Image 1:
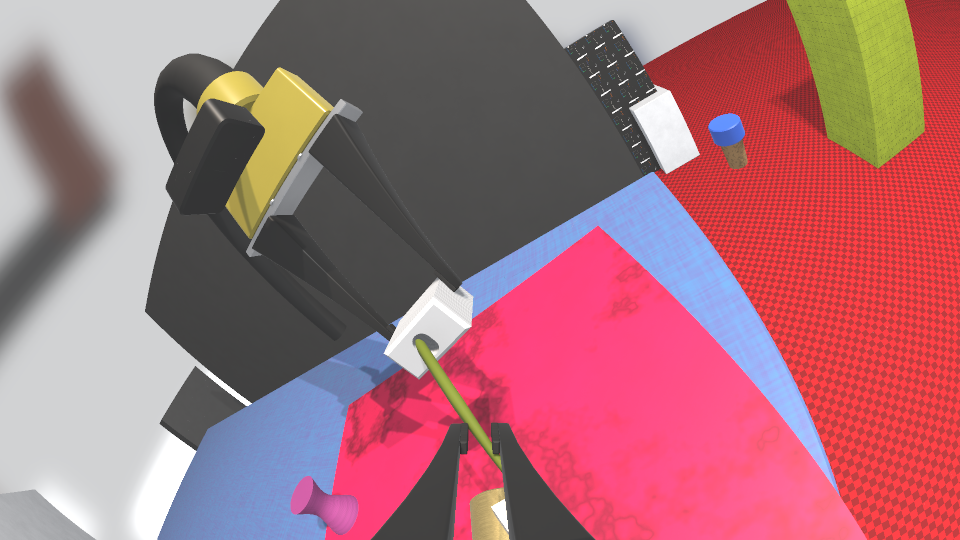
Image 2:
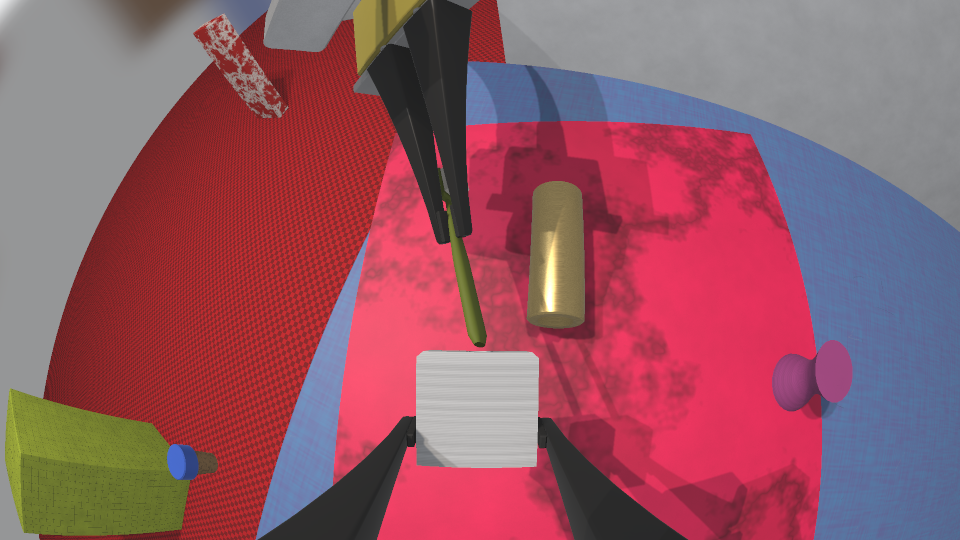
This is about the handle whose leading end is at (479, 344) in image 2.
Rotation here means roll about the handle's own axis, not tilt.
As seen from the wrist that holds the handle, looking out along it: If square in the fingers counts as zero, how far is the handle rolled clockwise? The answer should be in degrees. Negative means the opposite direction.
-9

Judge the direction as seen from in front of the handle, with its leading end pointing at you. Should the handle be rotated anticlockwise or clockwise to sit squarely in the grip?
anticlockwise

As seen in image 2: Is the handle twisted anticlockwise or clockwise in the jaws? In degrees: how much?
clockwise, 9°
